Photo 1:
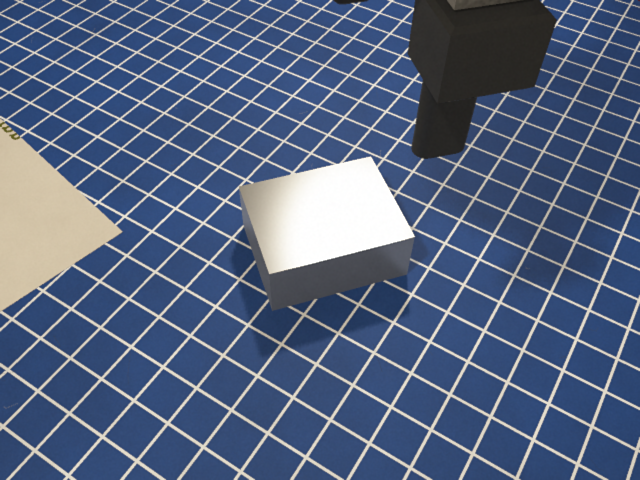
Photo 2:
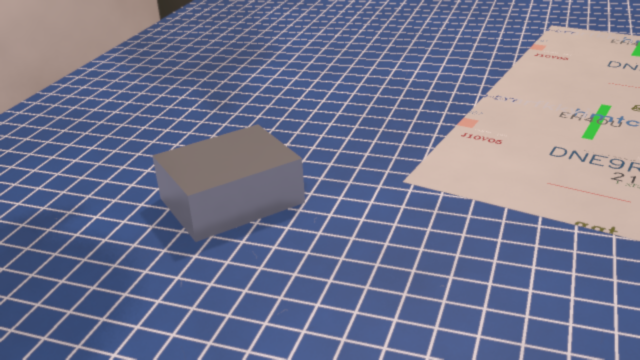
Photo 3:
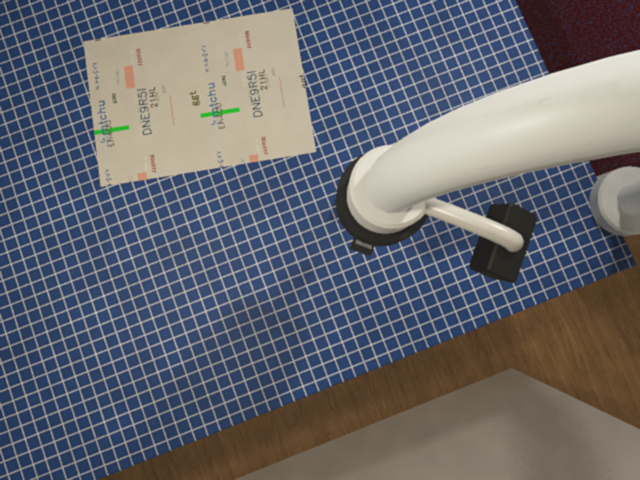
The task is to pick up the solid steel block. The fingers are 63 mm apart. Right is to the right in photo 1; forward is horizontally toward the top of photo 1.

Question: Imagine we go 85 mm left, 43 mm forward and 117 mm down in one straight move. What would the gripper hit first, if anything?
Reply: Nothing
